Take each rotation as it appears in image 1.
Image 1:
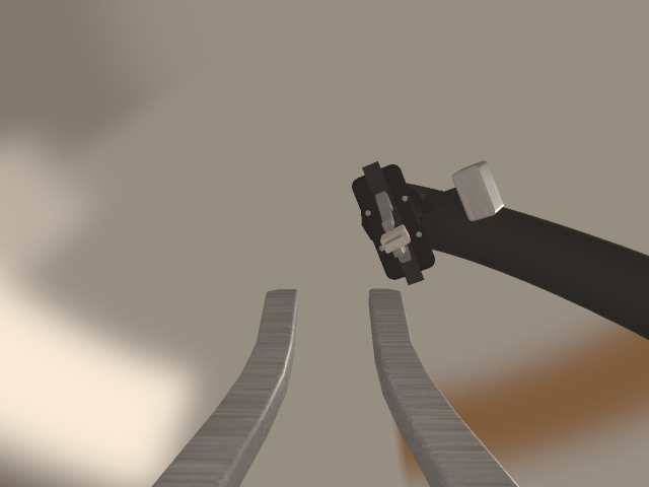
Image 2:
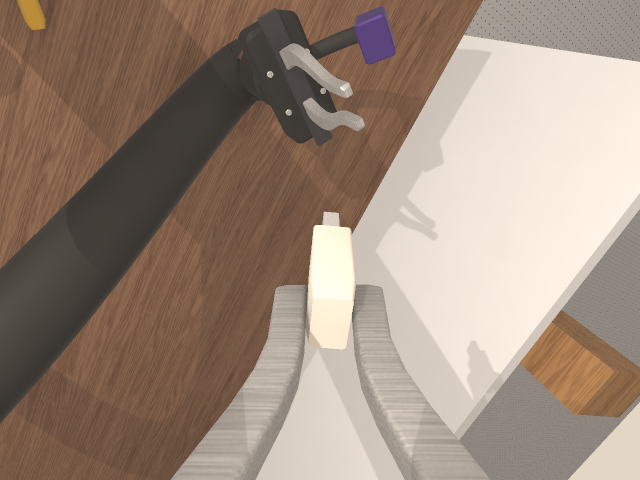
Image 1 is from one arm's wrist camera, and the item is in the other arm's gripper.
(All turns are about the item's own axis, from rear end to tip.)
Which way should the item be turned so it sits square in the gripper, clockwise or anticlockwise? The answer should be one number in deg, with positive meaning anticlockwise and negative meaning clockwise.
-6
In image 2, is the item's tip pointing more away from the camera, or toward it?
Away
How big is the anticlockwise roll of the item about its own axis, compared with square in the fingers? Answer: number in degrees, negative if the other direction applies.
6
